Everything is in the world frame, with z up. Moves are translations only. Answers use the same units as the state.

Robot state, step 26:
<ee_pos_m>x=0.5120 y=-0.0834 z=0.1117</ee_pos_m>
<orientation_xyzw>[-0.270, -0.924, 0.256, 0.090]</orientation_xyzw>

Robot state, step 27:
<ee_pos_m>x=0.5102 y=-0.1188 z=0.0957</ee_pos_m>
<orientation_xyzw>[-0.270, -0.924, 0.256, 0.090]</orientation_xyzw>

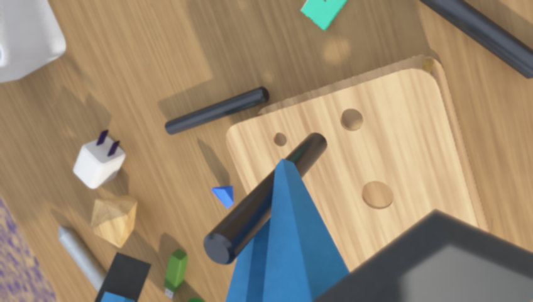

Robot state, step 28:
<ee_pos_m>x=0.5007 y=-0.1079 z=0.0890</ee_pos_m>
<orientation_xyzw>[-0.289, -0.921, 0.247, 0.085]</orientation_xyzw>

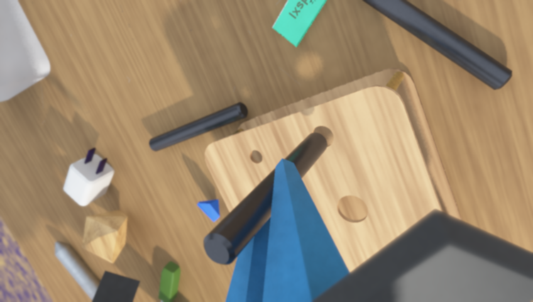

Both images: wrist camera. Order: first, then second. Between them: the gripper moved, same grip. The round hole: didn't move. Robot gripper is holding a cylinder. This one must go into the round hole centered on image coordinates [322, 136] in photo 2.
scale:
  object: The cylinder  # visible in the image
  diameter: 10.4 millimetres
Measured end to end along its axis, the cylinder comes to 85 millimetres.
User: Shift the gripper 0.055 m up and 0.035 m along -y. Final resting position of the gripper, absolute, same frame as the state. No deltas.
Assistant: x=0.5007 y=-0.1429 z=0.1440

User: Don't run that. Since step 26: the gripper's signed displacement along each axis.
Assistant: x=-0.0113 y=-0.0245 z=-0.0227

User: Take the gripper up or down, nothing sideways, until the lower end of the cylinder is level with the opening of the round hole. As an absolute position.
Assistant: x=0.5007 y=-0.1079 z=0.0812
